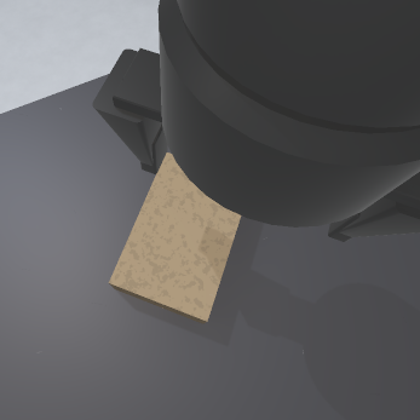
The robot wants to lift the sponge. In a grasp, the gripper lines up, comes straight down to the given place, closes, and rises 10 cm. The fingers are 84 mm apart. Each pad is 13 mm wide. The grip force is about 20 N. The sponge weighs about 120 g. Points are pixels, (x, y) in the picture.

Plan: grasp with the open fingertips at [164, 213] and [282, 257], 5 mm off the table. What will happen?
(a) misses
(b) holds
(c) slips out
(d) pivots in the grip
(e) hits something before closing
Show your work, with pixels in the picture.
Way in: a finger hits the sponge at [148, 207].
Answer: e
